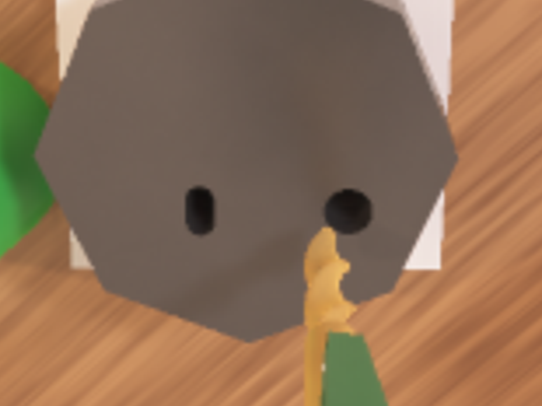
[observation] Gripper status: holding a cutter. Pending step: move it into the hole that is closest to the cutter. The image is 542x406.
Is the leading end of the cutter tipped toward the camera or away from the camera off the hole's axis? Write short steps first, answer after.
If it were straight, the cutter would be seen about 26° from end-on
It's seen about 19° from end-on
Its back end leans 26 - 19 = 7° toward the camera, so its leading end points away from the camera
Answer: away

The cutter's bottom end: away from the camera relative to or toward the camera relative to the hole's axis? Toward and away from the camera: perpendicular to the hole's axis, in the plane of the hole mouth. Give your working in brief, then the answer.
Leading end at (325, 247), hole at (348, 212)
Gap along the axis ≈ 8.8 mm
Pushed straight in, it lands at (325, 225)
Its miss has a component of 12.3 px away from the camera
Scale that way ≈ 5.08 px/mm
Offset = 12.3 / 5.08 = 2.4 mm
Answer: away
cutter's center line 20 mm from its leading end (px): (328, 288)
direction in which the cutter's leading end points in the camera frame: [-0.03, -0.20, 0.98]
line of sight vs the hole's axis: 25 deg
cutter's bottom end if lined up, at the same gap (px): (349, 233)
